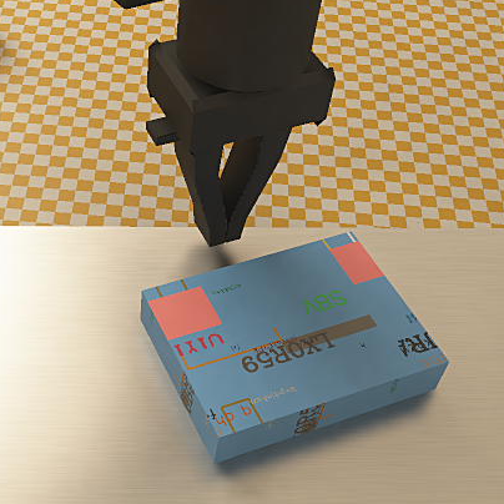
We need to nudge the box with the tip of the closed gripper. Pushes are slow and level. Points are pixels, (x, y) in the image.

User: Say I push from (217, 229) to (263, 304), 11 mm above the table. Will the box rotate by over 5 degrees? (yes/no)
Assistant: no

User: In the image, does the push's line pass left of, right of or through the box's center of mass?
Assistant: Through it

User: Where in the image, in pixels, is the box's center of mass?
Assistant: (287, 339)

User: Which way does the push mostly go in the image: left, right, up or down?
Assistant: down
